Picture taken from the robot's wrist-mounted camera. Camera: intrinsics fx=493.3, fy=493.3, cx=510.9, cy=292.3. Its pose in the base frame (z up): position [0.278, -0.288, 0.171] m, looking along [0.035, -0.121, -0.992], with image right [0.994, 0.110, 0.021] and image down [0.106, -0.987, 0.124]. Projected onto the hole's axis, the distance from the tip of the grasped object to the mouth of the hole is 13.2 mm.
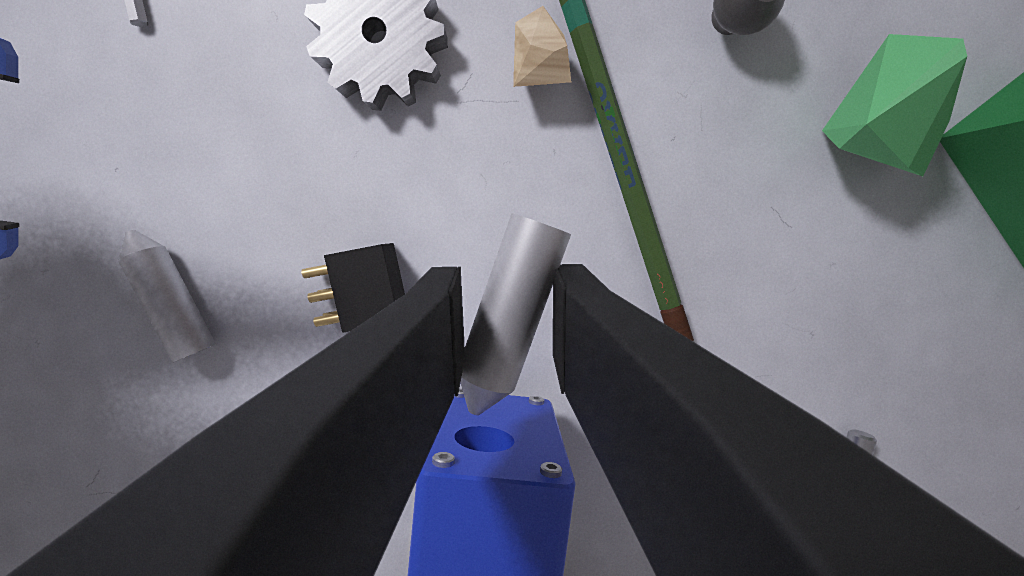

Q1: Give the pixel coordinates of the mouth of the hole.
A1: [484, 438]
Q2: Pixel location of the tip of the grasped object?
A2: [474, 412]
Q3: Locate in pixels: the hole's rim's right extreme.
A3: [514, 441]
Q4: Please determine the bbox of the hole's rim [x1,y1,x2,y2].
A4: [454, 426, 514, 451]
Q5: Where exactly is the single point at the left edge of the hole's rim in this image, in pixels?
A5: [454, 435]
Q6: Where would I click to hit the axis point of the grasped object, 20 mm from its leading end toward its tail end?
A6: [503, 329]
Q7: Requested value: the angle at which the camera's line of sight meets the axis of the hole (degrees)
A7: 66
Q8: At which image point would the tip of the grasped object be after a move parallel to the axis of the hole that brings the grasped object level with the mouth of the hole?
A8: [468, 467]
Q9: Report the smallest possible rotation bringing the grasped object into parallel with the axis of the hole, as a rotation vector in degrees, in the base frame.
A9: [-1, 0, 13]
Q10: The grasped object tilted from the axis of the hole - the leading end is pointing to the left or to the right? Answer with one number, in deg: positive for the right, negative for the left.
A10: -13
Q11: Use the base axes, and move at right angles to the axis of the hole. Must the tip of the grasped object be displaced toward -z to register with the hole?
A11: Yes
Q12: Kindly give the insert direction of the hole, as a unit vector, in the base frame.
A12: [0.00, -1.00, 0.00]
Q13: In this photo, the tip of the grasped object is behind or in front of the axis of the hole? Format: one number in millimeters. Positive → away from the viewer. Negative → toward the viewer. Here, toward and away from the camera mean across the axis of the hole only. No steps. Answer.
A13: -17
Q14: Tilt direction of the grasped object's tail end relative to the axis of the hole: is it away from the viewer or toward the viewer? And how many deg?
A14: 1° toward
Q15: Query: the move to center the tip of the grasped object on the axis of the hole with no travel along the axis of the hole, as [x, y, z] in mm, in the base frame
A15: [3.1, 0.0, -16.9]
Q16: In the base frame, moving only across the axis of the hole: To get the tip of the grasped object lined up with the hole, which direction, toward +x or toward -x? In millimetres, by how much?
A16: 3 mm +x
